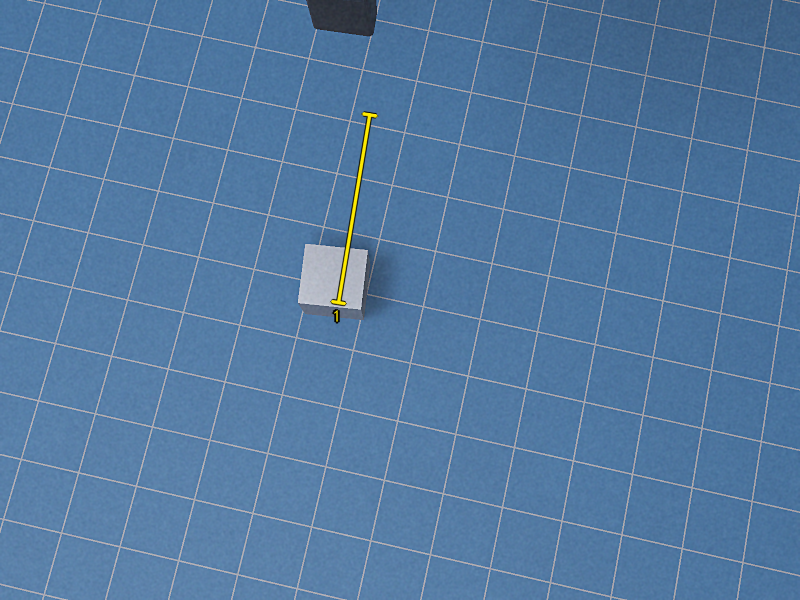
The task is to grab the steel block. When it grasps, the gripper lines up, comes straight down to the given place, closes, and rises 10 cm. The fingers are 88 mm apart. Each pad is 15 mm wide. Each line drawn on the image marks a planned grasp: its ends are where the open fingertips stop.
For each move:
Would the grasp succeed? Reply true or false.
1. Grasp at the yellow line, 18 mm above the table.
false
